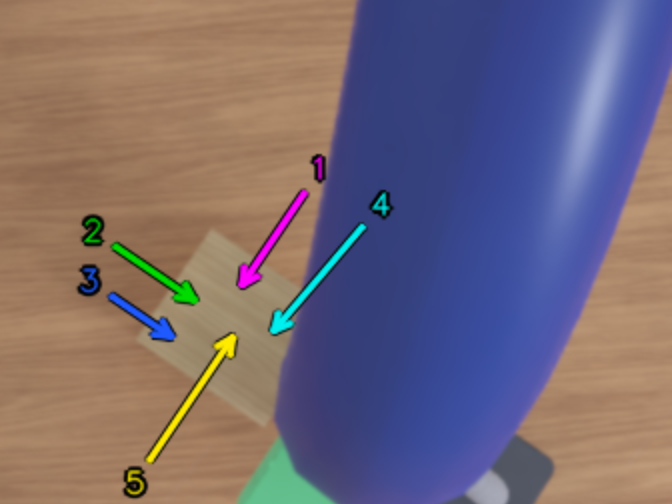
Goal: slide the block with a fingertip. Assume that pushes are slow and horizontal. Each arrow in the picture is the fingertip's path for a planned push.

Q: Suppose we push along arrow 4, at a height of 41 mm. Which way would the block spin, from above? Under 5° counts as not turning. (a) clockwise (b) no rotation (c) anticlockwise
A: a
